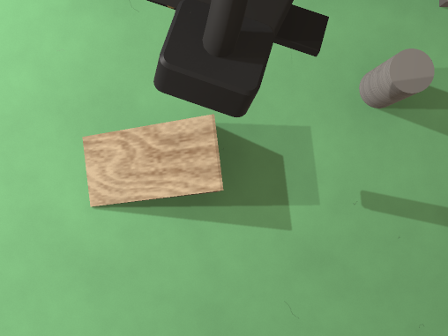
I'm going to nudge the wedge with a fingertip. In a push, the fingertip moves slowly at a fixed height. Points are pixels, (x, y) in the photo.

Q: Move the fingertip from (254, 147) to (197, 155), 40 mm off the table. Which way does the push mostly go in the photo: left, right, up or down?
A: left

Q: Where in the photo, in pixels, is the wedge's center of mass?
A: (169, 160)

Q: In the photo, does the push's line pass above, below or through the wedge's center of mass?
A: Through it

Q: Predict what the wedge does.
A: It slides along with almost no turn.
